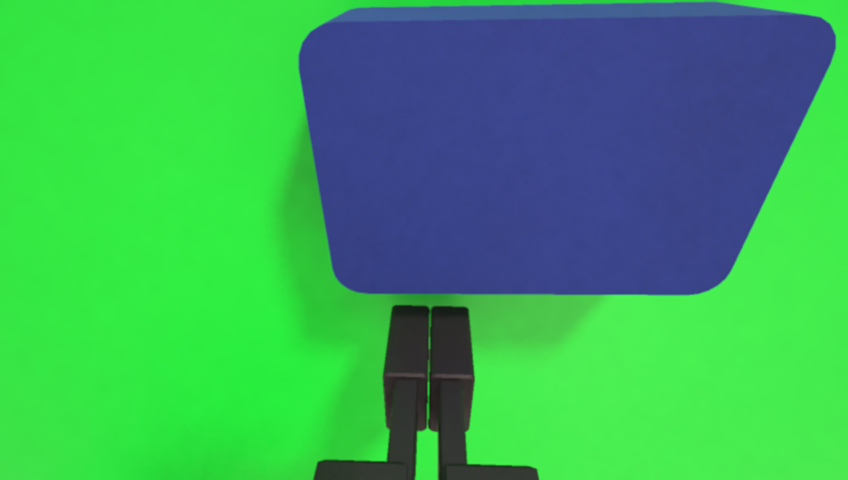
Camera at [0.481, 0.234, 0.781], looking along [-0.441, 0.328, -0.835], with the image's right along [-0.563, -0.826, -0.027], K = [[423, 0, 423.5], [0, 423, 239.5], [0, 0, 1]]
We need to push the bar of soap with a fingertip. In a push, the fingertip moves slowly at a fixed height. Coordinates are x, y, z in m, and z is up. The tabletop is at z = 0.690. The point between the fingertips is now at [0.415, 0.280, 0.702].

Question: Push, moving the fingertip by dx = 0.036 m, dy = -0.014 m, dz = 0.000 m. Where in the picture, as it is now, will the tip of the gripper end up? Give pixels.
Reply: [389, 204]

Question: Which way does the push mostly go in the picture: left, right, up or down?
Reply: up

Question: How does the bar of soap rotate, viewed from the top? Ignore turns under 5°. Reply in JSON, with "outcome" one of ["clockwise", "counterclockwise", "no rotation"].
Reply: {"outcome": "clockwise"}
